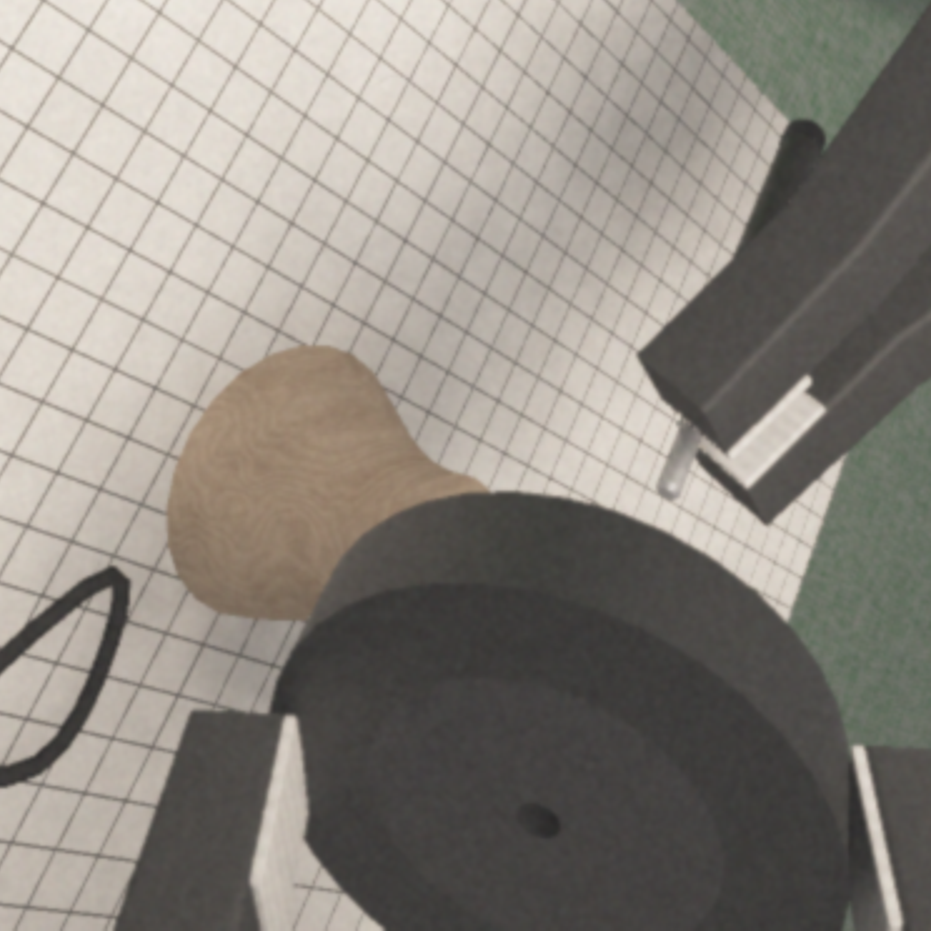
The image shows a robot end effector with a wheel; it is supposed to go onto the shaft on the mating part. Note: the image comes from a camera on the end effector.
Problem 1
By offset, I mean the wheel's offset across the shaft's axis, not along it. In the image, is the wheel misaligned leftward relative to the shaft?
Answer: Yes
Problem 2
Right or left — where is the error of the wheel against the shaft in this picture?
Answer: Left
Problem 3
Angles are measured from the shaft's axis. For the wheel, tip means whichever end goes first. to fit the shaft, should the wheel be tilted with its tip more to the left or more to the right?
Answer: right
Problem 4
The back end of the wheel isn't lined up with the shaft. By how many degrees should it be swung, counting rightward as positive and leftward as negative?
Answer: -6°
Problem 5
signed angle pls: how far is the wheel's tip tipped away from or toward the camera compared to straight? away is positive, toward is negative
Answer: +9°
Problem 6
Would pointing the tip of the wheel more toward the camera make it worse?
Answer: No
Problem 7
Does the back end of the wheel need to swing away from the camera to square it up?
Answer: Yes
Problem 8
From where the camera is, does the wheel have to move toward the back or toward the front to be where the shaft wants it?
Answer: back
